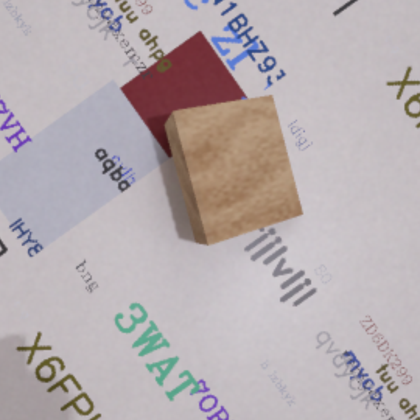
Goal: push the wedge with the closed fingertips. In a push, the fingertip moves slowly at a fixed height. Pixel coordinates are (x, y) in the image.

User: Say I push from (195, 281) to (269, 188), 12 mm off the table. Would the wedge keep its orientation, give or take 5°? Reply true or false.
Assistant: false
